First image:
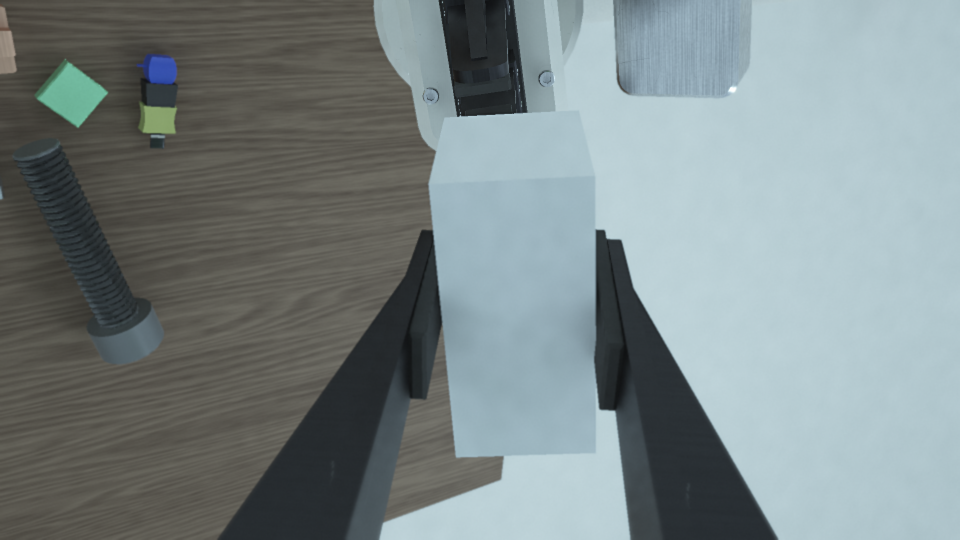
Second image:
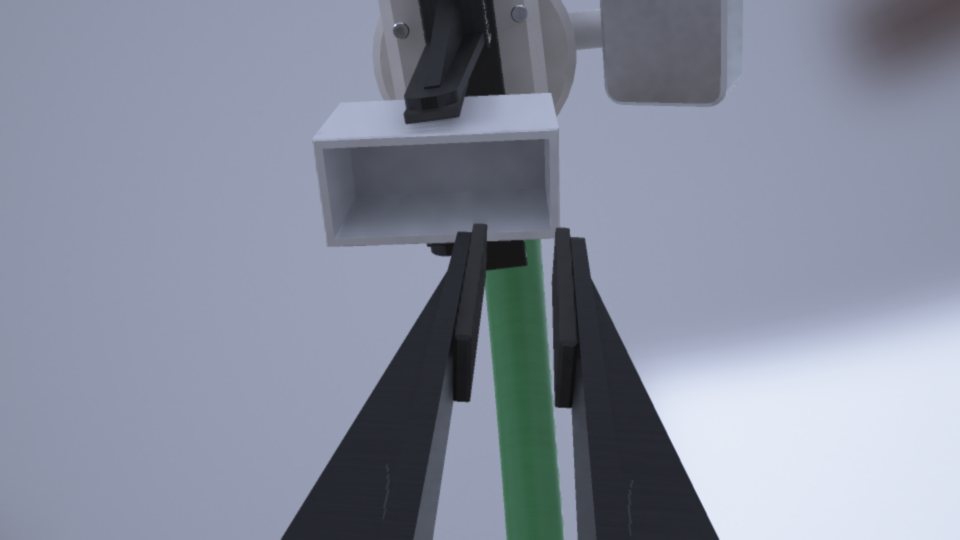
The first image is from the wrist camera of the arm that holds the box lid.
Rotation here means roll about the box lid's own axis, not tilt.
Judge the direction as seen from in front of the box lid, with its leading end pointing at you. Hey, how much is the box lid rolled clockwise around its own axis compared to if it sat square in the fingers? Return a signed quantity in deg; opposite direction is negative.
5
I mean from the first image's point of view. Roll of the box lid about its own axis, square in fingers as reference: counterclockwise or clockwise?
counterclockwise
